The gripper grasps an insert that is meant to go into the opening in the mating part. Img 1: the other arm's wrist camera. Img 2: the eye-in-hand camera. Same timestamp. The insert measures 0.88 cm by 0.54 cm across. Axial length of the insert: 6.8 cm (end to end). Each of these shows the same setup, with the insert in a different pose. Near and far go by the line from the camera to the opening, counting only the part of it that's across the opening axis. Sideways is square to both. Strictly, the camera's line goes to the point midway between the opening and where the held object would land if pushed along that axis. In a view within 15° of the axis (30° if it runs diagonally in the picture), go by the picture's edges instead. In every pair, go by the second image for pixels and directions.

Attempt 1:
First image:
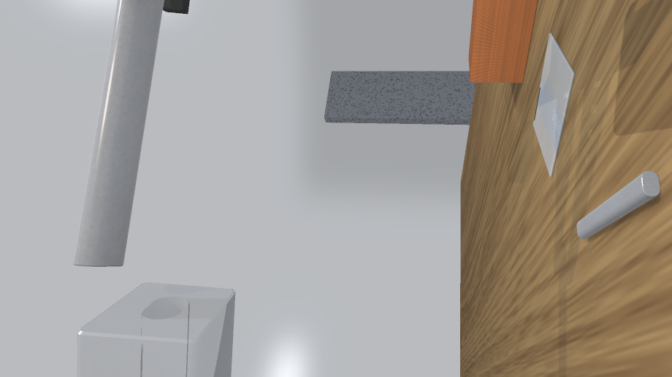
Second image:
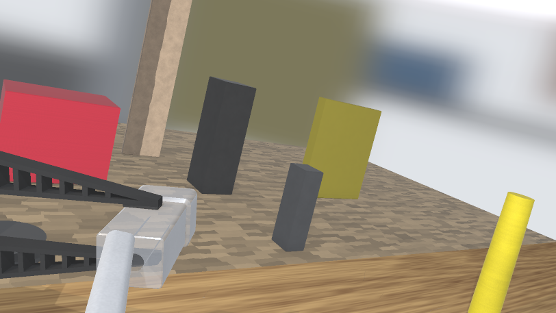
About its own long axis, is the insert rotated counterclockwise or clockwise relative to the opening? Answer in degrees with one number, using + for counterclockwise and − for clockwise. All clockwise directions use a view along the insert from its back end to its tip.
-17
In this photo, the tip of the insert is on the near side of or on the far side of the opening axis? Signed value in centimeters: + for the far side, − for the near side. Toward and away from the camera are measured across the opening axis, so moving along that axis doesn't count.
-0.99
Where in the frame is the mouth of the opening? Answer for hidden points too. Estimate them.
(129, 262)
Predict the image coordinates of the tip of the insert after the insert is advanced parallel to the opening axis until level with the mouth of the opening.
(128, 229)
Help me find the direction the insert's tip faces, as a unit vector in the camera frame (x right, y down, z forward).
[-0.30, -0.21, 0.93]

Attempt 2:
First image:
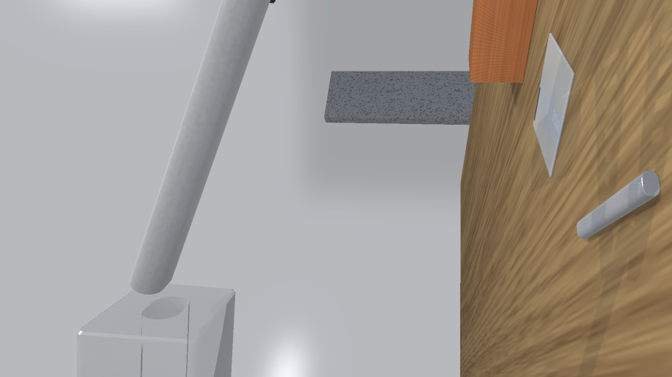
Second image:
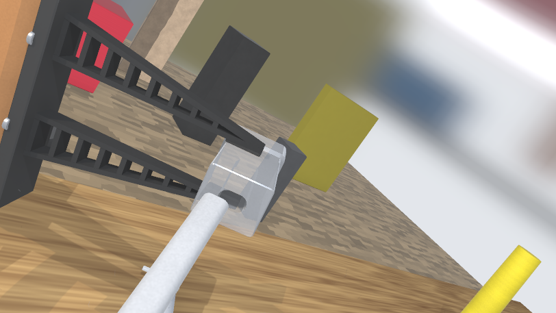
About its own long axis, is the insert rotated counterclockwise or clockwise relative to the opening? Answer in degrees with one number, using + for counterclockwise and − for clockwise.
2
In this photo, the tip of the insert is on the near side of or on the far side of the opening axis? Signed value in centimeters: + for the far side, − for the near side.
-0.08
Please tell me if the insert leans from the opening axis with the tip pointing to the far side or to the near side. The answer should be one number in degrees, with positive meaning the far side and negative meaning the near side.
-18
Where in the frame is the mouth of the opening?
(231, 201)
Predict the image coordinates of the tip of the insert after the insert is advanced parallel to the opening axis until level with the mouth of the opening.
(220, 193)
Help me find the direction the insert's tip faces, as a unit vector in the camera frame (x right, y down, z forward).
[0.24, -0.47, 0.85]
